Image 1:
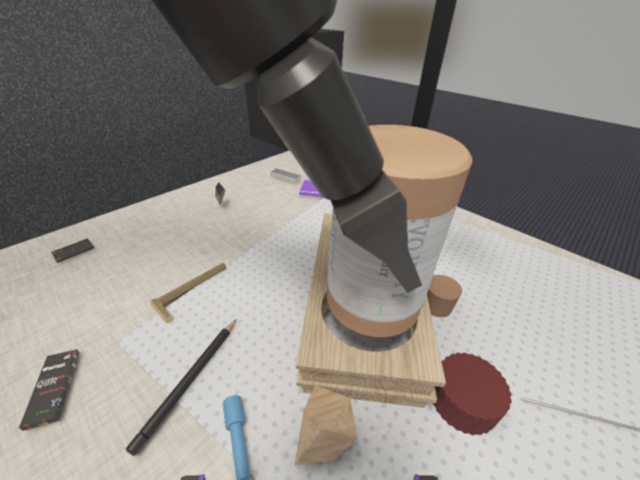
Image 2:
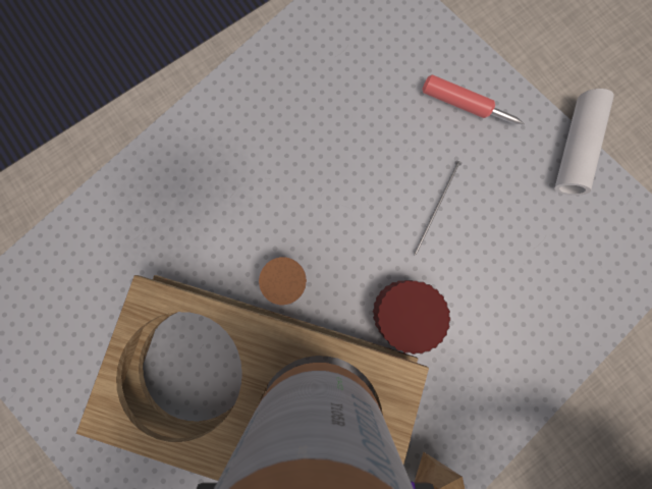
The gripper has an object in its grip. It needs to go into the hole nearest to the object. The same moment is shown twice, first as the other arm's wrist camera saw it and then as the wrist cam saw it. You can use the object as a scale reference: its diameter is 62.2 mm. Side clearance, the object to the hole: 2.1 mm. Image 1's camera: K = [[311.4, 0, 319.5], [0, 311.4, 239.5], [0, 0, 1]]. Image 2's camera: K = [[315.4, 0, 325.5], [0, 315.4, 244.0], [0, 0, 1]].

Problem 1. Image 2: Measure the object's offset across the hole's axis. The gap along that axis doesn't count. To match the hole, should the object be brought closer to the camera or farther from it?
Farther
